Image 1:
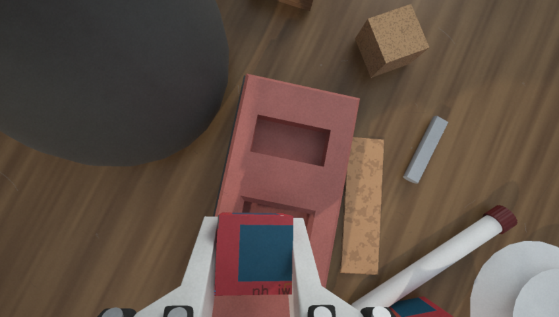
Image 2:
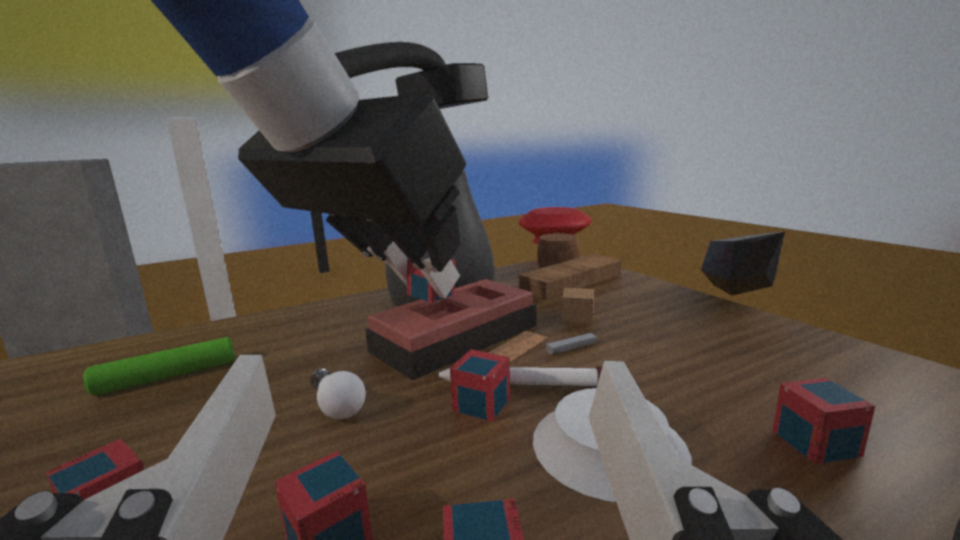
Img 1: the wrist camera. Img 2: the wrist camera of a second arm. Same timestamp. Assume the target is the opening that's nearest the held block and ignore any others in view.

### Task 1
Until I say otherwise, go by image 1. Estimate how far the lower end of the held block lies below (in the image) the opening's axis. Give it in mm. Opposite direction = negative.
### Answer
-1
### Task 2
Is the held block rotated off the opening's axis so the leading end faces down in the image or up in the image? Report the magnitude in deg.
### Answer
down, 3 deg
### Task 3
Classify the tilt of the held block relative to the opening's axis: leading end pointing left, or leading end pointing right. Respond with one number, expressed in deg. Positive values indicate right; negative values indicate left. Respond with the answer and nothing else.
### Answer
-4
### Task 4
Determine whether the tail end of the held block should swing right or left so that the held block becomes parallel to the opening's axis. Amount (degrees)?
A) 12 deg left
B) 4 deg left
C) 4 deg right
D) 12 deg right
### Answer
B
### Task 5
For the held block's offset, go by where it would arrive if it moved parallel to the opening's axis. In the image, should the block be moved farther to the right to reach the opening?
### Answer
Yes
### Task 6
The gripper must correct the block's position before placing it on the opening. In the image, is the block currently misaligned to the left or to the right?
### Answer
To the left
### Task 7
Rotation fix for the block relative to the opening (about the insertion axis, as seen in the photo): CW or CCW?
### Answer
CW
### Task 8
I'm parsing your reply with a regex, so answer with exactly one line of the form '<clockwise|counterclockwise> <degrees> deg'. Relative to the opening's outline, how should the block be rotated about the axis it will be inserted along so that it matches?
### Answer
clockwise 10 deg
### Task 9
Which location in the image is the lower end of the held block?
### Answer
(251, 243)
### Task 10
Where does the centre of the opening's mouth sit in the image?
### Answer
(270, 241)
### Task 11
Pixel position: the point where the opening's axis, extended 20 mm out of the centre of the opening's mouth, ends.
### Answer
(272, 251)
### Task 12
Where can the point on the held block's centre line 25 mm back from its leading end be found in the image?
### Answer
(254, 254)
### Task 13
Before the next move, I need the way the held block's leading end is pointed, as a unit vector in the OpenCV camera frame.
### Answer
[-0.13, 0.14, 0.98]
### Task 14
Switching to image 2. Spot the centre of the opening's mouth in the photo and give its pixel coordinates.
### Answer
(438, 307)
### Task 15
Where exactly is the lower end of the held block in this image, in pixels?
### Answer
(430, 294)
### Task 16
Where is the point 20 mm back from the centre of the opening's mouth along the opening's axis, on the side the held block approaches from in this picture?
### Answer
(436, 281)
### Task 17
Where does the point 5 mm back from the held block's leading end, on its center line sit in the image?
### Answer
(430, 288)
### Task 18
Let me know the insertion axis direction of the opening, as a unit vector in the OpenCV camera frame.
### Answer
[0.04, 0.96, 0.28]
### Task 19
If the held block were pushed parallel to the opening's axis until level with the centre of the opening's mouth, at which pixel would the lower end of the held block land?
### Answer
(431, 305)
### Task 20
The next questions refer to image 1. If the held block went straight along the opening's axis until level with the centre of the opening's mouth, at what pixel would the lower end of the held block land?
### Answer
(252, 240)
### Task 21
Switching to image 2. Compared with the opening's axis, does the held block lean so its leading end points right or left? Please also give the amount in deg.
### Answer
left, 5 deg
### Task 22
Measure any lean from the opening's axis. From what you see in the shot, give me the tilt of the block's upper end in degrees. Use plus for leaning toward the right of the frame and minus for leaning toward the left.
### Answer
5°
